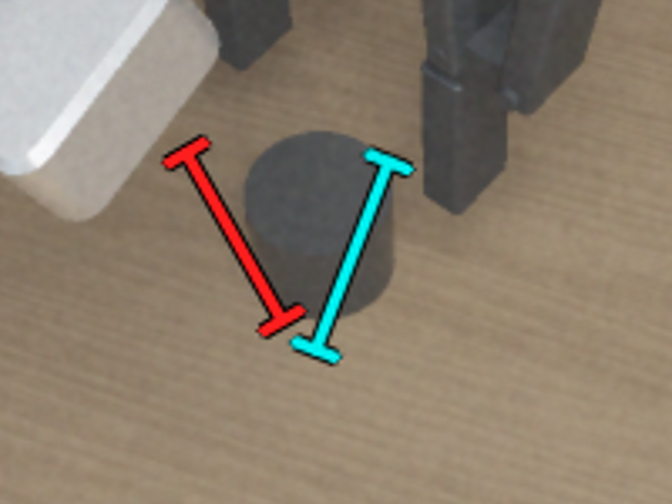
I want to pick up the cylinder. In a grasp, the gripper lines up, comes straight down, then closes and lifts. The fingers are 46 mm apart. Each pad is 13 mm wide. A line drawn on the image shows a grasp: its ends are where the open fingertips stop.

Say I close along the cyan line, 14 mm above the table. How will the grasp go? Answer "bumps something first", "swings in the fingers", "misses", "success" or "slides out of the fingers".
success
